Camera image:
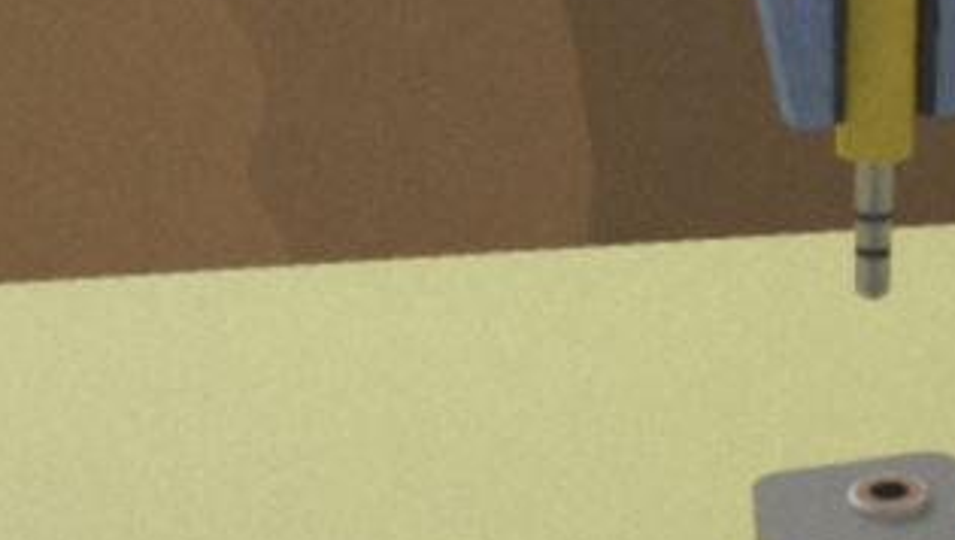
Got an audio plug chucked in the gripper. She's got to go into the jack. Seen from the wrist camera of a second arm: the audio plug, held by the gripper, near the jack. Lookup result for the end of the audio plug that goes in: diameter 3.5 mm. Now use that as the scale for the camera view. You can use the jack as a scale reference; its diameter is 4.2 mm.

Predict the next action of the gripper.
Tilt the audio plug's top 2.5° left and 2.9° towards the camera, pivoting on its tip. Move the audio plug 1 mm right and 4 mm towards the camera. Then guide it straight in.
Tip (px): [872, 295]
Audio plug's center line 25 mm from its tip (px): [875, 31]
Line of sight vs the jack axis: 61.1°

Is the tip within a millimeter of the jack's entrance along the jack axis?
No
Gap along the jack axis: 20 mm
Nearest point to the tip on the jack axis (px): [883, 310]
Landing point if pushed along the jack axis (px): [878, 474]
